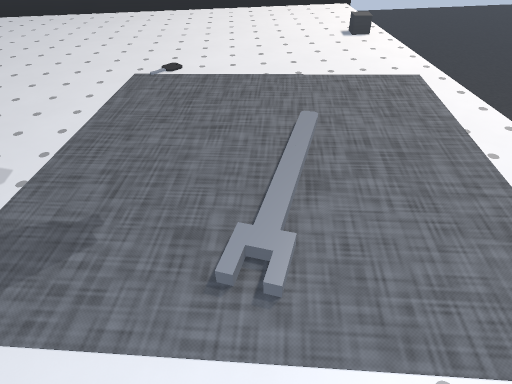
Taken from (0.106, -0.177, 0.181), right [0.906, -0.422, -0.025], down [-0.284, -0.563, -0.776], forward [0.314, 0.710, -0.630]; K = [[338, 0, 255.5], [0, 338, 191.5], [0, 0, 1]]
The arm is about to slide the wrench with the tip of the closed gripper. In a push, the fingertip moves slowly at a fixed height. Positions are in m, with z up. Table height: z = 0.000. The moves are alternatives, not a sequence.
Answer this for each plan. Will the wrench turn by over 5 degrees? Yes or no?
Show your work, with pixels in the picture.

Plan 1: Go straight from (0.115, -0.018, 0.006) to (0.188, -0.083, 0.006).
Center of mass: (285, 182)
Path: (174, 257) to (320, 290)
Looking along the push, its line passes 0.099 m right of the center of mass.
Pushing on the right turns it counterclockwise.
Answer: Yes

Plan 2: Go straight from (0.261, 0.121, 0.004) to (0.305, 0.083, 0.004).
Center of mass: (285, 182)
Path: (272, 123) to (326, 130)
Looking along the push, its line passes 0.102 m left of the center of mass.
Pushing on the left turns it clockwise.
Answer: Yes
